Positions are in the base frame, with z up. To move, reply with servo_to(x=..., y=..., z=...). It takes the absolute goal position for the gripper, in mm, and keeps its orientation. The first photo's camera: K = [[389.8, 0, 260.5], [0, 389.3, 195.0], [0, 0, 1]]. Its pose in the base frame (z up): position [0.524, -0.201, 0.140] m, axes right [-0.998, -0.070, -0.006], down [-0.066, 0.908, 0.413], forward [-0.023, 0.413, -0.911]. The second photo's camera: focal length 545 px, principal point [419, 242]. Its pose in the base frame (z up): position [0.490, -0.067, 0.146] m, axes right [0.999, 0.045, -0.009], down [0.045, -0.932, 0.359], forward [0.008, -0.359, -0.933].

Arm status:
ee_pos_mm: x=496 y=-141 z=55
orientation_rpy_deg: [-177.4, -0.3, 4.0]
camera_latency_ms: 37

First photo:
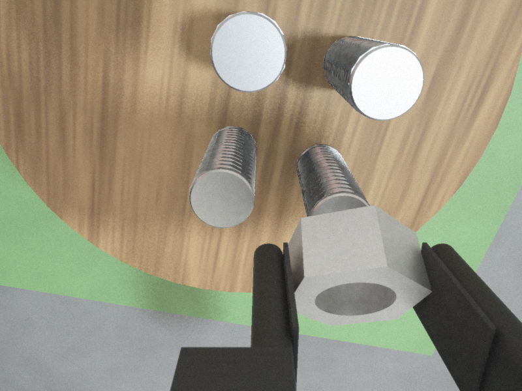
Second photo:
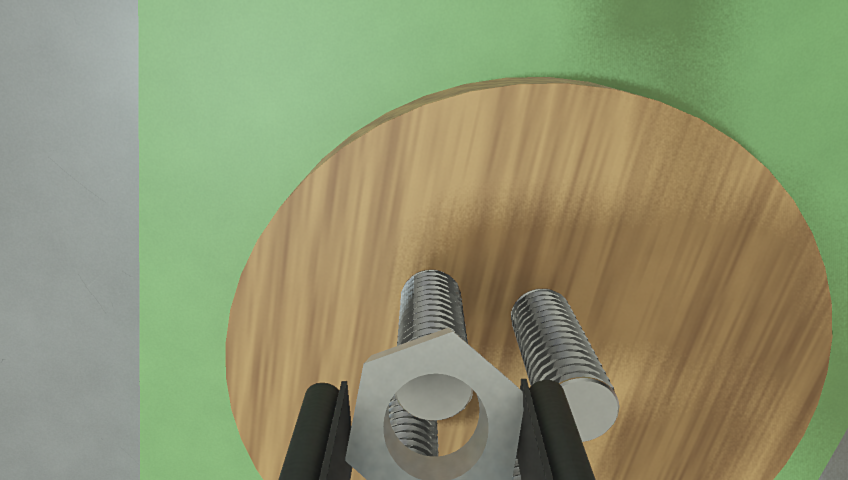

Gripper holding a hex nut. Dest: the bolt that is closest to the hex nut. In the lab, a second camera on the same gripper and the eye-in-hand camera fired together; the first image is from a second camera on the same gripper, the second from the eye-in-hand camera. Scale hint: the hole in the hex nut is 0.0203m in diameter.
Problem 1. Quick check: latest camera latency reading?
37 ms

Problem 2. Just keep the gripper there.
servo_to(x=496, y=-141, z=55)

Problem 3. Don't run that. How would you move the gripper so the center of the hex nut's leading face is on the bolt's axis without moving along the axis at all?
servo_to(x=496, y=-142, z=55)
